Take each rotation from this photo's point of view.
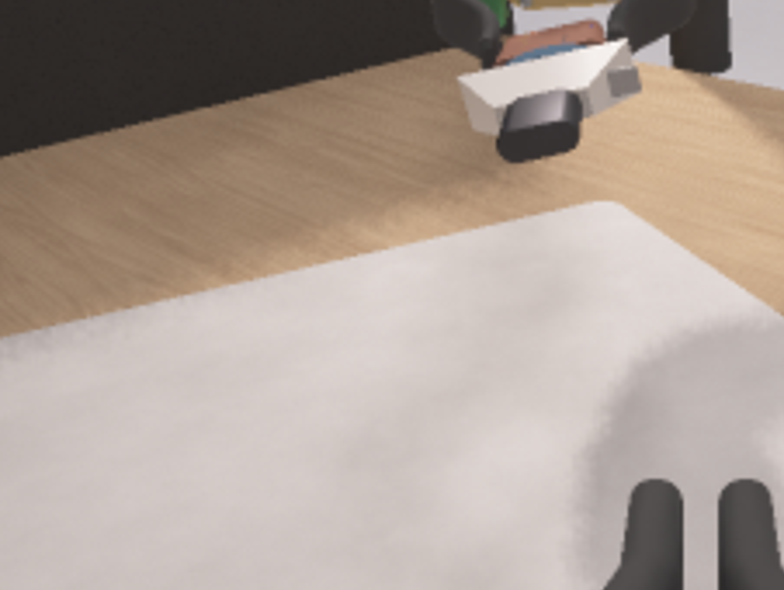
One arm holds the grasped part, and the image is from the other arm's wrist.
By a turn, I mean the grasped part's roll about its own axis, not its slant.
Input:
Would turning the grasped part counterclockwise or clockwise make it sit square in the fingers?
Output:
Clockwise
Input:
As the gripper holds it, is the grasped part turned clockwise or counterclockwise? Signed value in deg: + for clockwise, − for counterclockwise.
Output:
-8.6
